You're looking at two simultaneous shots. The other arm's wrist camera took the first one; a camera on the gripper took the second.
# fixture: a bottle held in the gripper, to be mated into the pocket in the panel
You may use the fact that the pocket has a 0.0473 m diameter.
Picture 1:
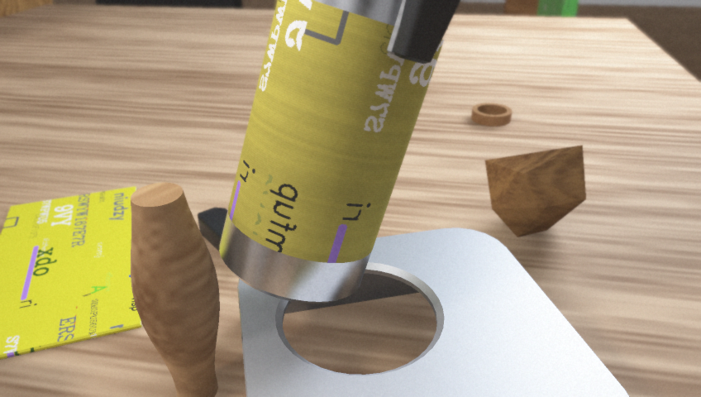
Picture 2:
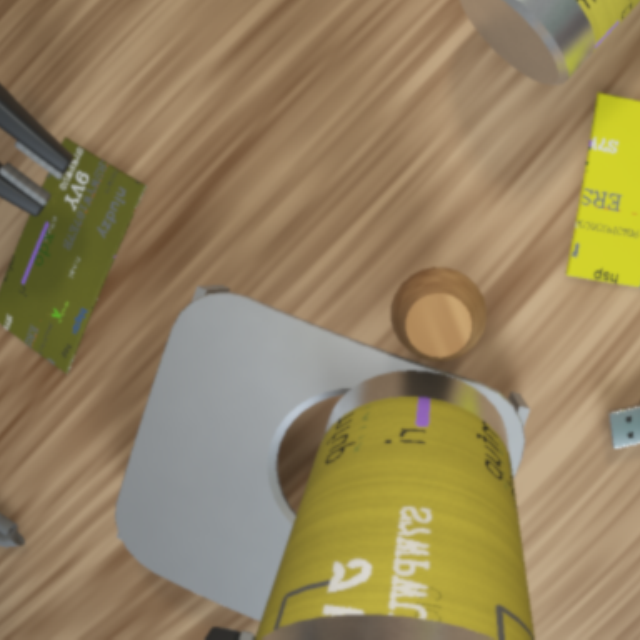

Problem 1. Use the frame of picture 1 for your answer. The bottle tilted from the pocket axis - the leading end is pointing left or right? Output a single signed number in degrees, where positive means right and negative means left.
-18
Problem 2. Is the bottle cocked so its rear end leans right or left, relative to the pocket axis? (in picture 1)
right
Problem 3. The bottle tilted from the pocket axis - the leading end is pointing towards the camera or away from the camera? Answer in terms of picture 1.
towards
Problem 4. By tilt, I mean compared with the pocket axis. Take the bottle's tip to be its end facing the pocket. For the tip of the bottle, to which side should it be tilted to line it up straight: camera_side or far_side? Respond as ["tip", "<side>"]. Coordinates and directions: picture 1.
["tip", "far_side"]
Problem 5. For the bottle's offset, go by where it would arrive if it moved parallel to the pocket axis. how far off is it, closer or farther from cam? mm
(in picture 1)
farther, 6.5 mm
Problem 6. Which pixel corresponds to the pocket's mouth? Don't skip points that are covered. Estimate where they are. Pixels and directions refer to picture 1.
[359, 311]
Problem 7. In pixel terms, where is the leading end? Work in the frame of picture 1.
[290, 265]
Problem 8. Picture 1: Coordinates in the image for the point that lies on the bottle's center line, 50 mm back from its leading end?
[336, 107]
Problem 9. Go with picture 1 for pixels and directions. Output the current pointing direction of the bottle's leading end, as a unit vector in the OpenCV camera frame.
[-0.29, 0.90, 0.33]
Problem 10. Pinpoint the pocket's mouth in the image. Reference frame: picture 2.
[361, 476]
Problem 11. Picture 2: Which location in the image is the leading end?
[417, 440]
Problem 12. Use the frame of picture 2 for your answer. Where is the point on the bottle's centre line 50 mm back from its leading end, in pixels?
[403, 586]
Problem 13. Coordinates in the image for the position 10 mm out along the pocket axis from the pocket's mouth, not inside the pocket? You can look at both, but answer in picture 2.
[356, 488]
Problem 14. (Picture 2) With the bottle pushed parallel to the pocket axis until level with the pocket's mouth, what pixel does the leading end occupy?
[418, 427]
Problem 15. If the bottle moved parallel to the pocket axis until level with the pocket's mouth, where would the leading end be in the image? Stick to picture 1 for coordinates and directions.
[293, 301]
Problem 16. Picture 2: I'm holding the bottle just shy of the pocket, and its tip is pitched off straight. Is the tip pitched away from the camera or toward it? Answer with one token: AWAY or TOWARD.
TOWARD
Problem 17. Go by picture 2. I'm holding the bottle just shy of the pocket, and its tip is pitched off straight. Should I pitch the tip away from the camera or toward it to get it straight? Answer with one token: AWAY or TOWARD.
AWAY
